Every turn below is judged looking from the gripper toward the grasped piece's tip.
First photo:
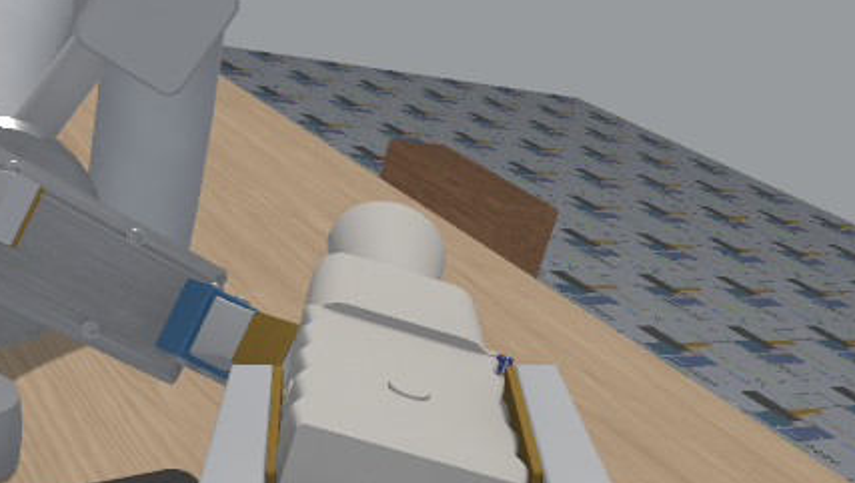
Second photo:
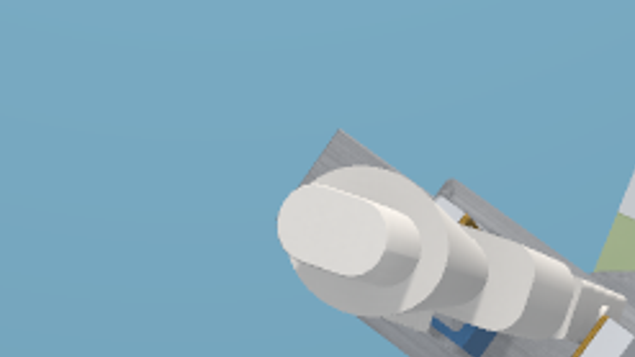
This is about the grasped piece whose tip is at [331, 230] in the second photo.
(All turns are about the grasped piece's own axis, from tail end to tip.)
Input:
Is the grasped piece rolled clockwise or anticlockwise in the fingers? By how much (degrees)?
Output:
clockwise, 17°

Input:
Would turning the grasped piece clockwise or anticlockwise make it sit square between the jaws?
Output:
anticlockwise
